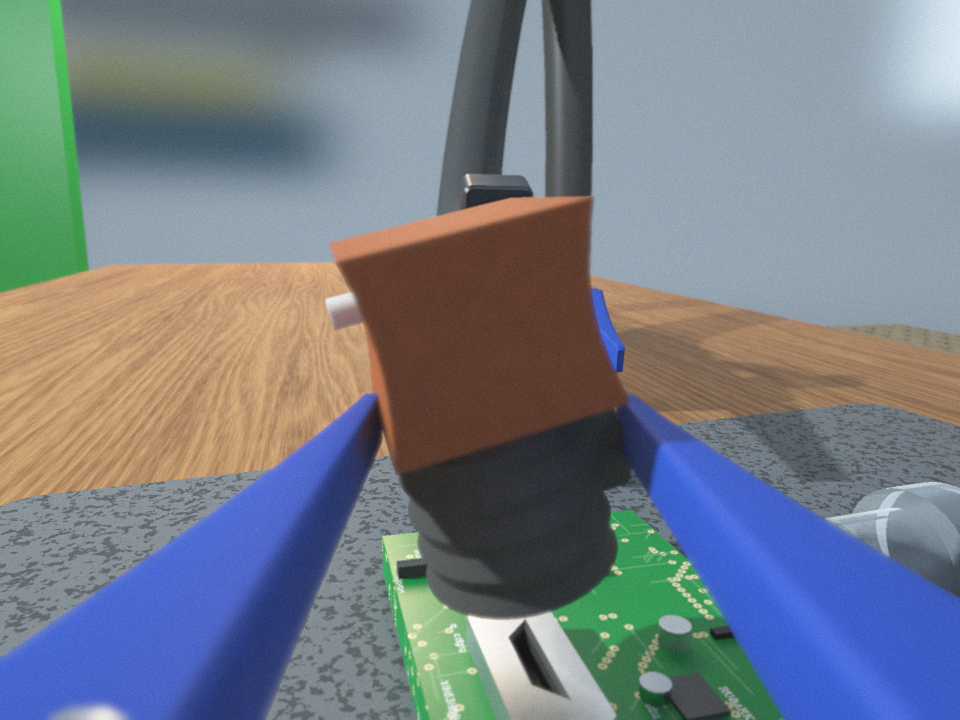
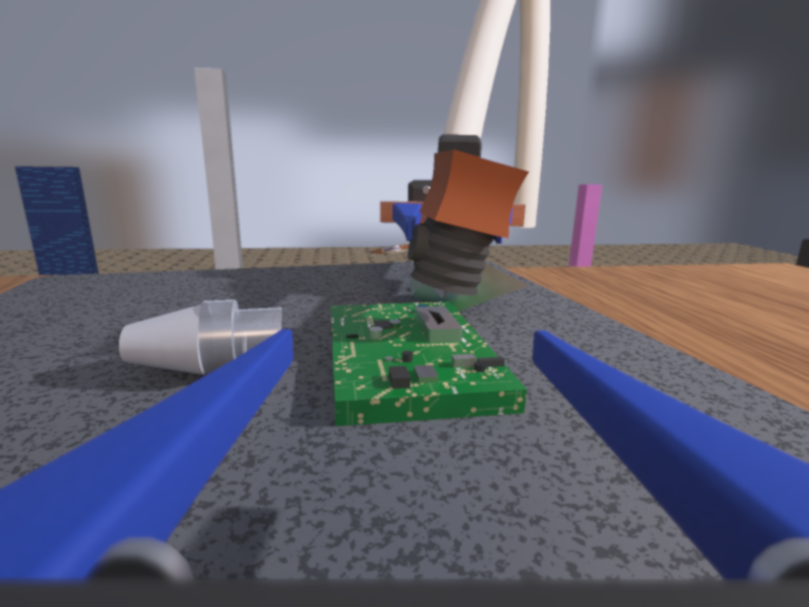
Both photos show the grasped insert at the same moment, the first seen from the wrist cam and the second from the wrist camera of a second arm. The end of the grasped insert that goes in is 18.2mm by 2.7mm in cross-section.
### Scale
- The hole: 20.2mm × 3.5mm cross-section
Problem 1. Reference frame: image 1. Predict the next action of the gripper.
Swing the grasped insert's top 13° to the right and 5° further from the camera, pivoting on its tip. Move the grasped insert 1.4 mm to the right and 3.5 mm nearer to the camera. Then slide it straight in.
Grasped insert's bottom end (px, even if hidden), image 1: (526,580)
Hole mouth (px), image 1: (532,657)
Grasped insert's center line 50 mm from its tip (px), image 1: (462,311)
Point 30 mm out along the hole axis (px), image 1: (536,497)
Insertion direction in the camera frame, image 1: [-0.01, 0.98, 0.20]
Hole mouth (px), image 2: (437,316)
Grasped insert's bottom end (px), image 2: (440,294)
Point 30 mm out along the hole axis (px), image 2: (439,258)
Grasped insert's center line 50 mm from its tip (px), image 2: (469,192)
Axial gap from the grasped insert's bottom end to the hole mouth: 12.9 mm
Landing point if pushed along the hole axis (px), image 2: (439,319)
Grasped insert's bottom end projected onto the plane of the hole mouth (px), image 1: (525,645)
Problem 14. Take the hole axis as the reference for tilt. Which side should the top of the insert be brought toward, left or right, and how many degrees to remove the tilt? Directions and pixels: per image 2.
Left, 13°
